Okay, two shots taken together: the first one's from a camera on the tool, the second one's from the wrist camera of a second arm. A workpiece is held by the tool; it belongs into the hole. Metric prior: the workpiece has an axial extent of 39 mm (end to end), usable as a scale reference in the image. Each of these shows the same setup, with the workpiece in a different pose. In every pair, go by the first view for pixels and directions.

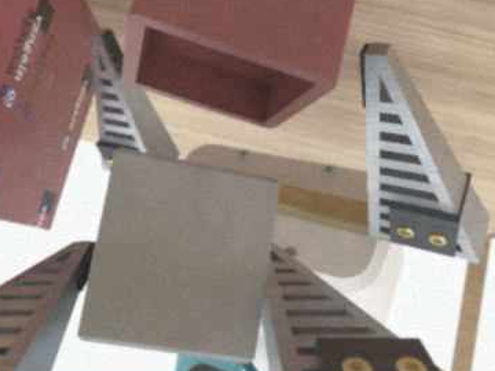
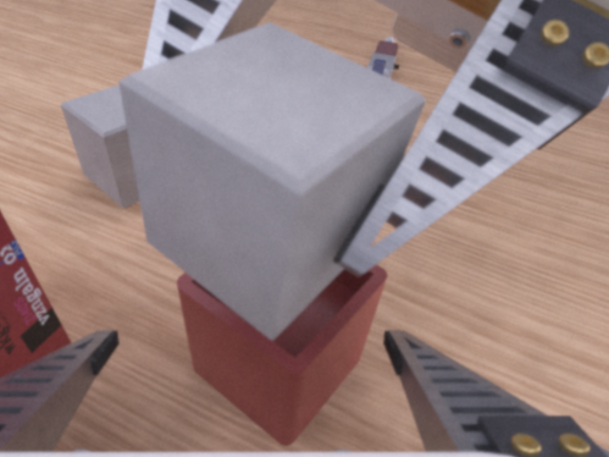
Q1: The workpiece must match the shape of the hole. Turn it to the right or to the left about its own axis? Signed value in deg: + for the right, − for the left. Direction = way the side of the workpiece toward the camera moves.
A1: 0

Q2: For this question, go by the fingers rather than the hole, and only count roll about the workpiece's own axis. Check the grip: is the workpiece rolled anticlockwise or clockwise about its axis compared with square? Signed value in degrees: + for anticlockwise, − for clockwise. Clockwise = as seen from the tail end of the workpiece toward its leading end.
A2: -11

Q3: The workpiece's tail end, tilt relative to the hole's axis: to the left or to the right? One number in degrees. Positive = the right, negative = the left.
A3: 5

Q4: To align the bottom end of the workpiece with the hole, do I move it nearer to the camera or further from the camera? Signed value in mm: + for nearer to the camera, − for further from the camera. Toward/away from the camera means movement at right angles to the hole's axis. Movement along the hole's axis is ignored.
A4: 11

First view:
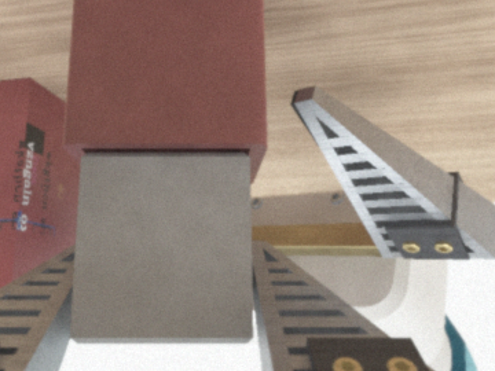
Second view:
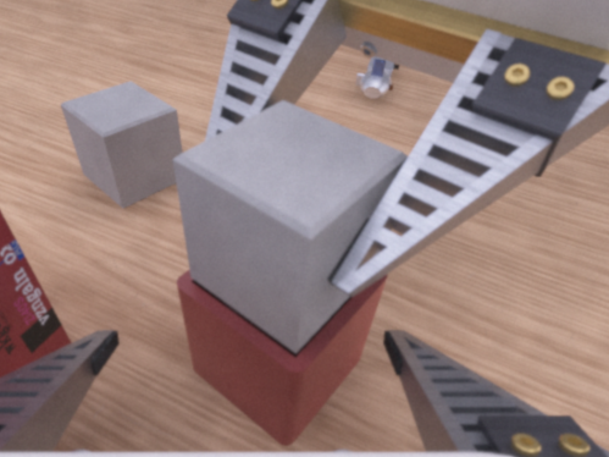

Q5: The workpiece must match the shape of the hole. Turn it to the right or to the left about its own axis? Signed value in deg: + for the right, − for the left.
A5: 0

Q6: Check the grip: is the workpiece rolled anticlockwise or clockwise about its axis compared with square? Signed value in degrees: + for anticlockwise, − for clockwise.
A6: 0

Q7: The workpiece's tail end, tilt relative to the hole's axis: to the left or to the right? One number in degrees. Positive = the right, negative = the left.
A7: 0

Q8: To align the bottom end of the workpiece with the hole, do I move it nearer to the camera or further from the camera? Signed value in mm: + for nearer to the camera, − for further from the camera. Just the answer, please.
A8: 0

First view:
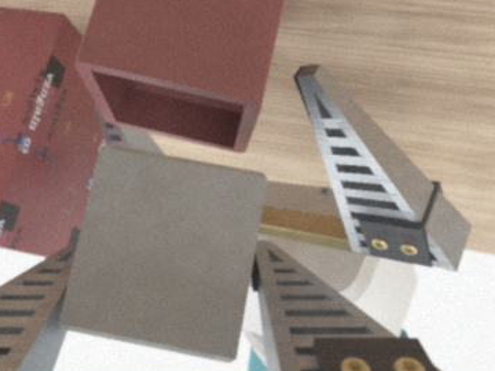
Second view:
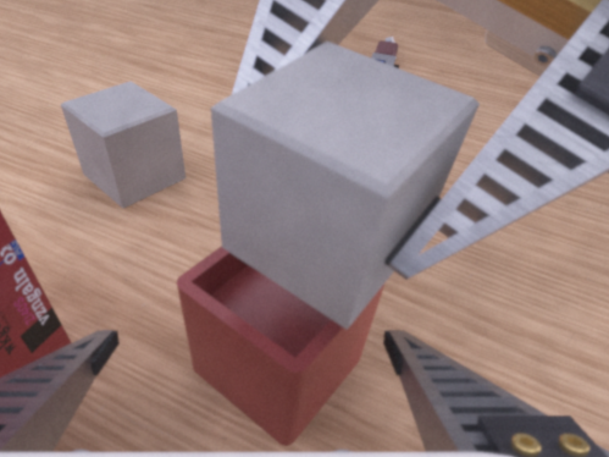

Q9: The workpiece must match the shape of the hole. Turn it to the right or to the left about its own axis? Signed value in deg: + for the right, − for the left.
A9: 1

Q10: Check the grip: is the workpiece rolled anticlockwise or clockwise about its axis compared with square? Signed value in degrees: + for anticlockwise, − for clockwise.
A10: 1

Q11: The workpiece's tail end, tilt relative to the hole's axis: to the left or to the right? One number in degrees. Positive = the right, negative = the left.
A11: 3

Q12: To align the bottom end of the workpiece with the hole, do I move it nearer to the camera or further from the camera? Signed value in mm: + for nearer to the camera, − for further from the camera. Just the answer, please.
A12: -5

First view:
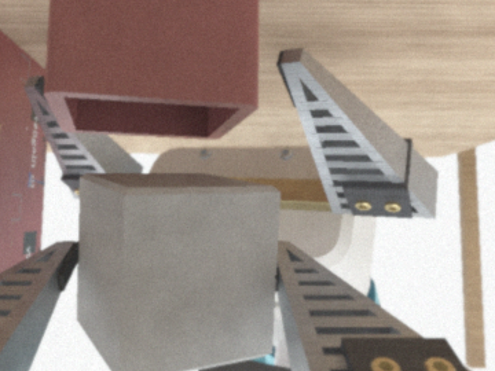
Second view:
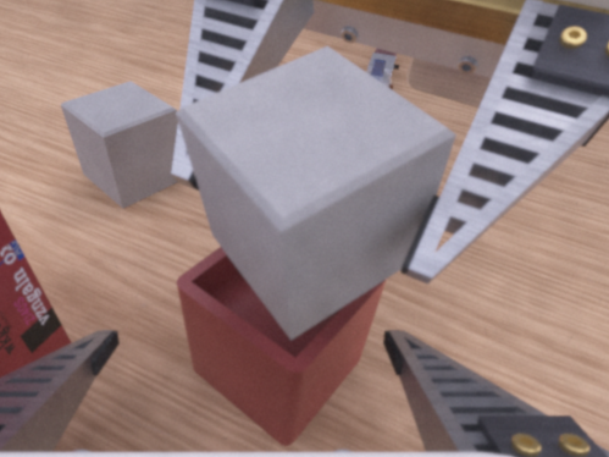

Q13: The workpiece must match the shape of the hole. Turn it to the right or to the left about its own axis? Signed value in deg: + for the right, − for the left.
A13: -17

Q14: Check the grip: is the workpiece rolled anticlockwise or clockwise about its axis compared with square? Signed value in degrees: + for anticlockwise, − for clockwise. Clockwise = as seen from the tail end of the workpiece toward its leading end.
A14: -28

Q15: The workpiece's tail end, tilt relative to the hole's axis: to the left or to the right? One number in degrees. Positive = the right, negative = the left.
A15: 0
